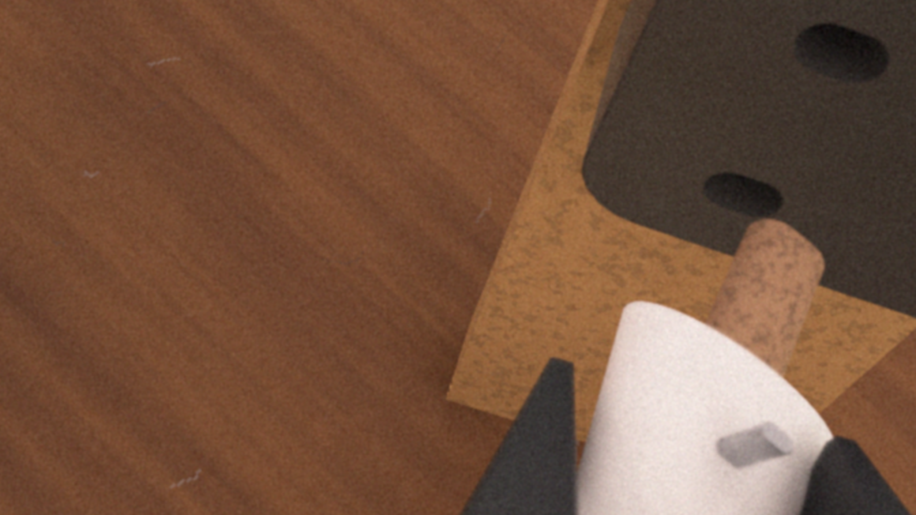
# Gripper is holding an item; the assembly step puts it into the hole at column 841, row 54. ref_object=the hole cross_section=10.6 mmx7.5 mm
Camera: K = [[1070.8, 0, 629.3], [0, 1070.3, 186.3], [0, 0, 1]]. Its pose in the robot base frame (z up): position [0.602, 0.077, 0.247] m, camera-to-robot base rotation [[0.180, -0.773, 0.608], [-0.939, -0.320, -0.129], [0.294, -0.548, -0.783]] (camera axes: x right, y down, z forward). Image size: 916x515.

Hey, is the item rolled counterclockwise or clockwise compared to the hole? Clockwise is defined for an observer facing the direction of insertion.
Clockwise
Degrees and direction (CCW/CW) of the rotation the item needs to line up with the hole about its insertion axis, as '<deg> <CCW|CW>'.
16 CCW
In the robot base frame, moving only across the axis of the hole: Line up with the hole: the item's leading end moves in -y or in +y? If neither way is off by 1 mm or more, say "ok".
ok
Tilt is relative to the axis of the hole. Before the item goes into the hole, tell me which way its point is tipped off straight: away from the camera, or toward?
Away
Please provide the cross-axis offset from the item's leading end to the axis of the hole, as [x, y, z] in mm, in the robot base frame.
[0.0, 0.2, 10.9]
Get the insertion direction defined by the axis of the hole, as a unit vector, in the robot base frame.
[1.00, 0.00, 0.00]
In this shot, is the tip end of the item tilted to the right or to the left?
It's tilted to the right.
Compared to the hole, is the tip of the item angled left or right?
Right.
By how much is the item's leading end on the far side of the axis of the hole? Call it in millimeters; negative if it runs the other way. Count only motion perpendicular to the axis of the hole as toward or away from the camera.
10.2
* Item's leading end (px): [785, 247]
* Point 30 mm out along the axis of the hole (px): [821, 282]
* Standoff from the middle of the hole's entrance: 19.2 mm
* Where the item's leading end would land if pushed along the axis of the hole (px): [800, 114]
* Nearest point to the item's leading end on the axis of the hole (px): [829, 190]
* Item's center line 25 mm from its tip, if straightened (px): [761, 467]
